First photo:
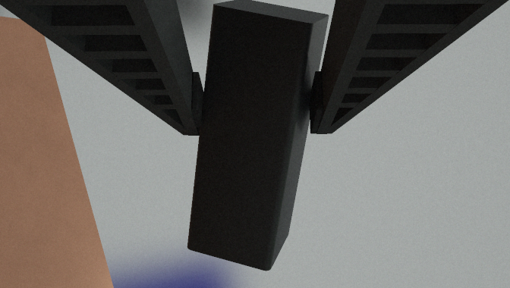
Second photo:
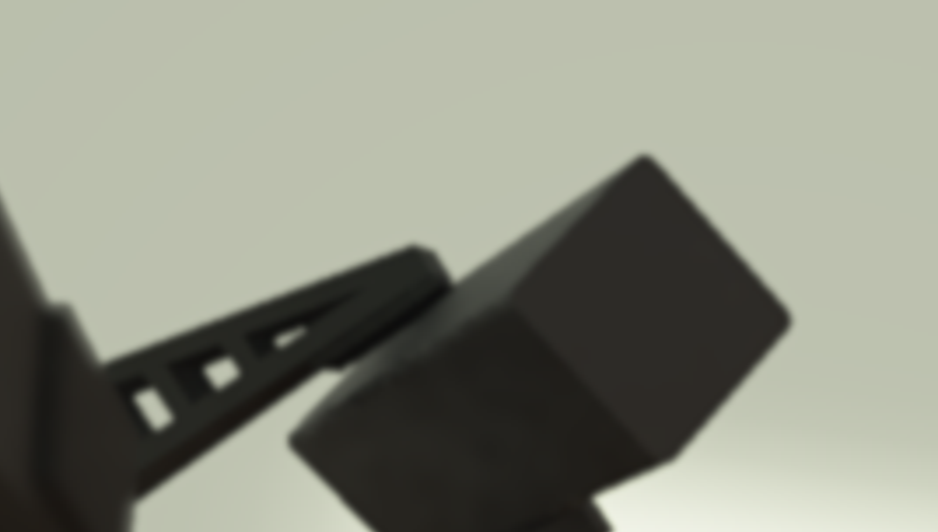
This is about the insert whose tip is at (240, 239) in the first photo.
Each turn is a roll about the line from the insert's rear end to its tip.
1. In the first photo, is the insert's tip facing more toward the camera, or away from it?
Away
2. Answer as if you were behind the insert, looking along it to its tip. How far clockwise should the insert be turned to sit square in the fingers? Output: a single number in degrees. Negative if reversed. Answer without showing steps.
-17
